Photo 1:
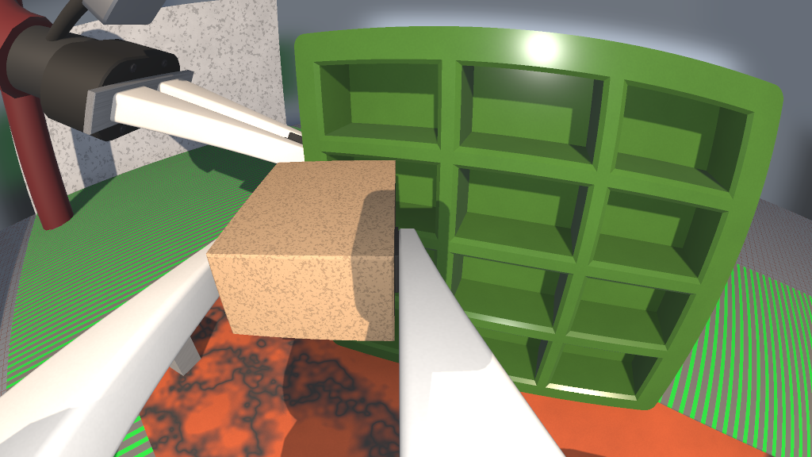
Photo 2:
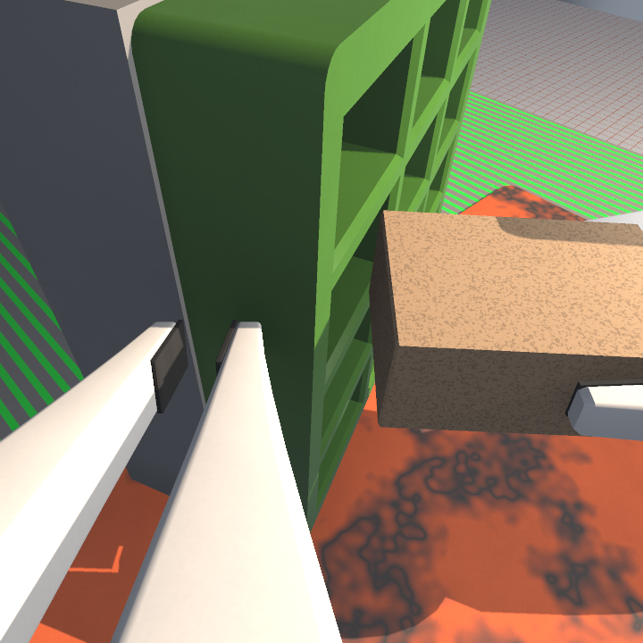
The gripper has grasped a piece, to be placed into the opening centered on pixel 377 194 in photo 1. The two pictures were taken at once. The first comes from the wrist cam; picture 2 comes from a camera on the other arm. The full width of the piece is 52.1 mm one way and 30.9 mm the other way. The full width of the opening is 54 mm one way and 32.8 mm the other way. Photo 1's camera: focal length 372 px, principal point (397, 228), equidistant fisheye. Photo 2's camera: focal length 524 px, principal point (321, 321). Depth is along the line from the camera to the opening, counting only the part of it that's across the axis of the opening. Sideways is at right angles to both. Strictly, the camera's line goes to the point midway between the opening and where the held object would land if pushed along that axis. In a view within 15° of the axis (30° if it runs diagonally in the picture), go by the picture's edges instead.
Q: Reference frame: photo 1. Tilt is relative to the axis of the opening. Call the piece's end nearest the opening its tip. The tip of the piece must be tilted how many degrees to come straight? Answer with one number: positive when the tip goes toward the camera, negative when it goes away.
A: +16°
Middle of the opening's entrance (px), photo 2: (364, 276)
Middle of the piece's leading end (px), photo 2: (379, 312)
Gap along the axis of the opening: 9.4 mm
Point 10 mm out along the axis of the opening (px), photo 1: (368, 203)
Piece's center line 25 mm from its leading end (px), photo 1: (328, 218)
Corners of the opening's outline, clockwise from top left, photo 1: (324, 155), (435, 166), (433, 235), (330, 217)

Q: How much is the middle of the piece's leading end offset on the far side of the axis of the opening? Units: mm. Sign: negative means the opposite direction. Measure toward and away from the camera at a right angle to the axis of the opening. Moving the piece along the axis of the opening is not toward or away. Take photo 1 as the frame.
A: +9.7
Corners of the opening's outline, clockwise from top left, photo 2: (398, 183), (384, 265), (327, 376), (334, 292)
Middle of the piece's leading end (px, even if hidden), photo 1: (337, 192)

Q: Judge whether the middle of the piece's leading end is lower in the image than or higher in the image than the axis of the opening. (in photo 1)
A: Higher

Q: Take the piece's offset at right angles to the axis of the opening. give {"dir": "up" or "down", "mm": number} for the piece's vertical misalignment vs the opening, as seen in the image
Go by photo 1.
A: {"dir": "up", "mm": 12.3}
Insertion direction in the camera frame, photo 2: [-0.92, -0.30, 0.24]
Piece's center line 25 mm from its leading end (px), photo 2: (471, 317)
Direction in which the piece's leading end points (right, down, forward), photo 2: [-1.00, -0.05, -0.02]
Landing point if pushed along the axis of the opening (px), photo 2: (346, 302)

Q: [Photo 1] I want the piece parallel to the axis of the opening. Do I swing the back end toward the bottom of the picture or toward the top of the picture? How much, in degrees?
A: Up, 15°

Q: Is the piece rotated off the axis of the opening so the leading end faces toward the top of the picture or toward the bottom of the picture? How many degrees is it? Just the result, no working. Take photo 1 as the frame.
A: Up, 15°
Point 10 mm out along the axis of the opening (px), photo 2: (396, 285)
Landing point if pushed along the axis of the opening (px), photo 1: (347, 185)

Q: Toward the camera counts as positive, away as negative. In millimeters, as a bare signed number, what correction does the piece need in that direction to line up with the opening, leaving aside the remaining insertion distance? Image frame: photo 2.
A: -13.1

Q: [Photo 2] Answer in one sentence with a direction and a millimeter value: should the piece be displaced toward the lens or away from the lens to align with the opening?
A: It should be displaced 13.1 mm away from the lens.

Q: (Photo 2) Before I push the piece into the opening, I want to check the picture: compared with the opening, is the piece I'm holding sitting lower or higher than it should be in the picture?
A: lower
